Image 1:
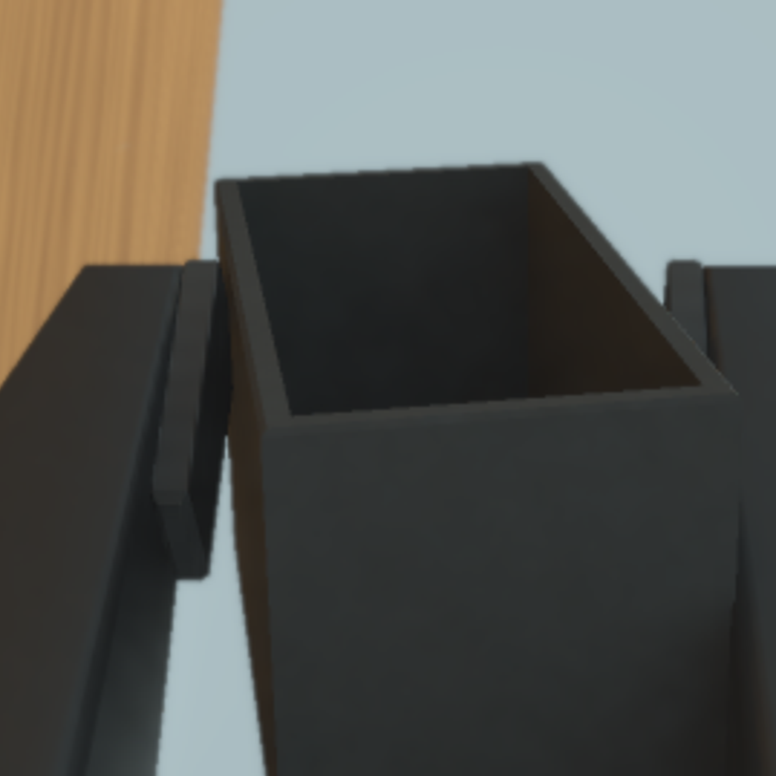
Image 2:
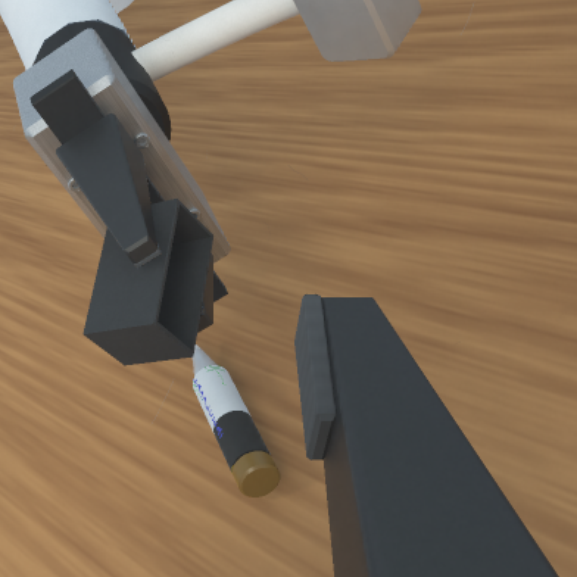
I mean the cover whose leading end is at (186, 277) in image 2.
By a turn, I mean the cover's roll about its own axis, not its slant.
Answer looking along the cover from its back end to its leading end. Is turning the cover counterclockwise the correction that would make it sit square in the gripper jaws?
Yes
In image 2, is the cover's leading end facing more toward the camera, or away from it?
Toward
